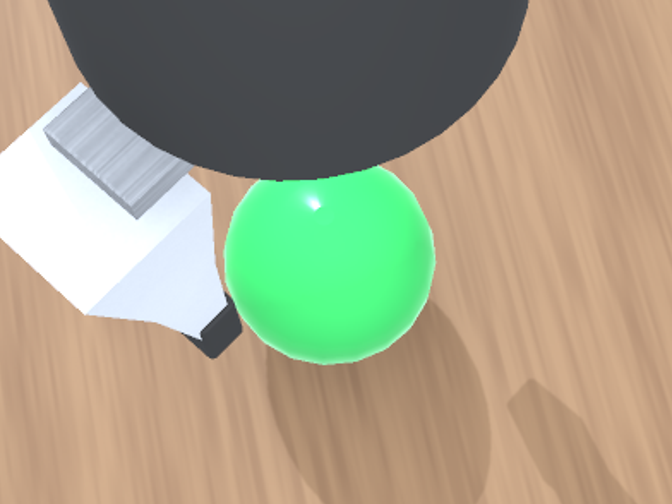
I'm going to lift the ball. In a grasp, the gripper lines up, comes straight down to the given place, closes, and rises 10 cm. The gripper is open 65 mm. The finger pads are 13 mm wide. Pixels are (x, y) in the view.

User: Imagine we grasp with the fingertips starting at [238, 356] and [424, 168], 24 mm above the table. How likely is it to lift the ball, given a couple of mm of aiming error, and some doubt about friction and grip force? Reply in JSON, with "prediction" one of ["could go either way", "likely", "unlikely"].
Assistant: {"prediction": "likely"}
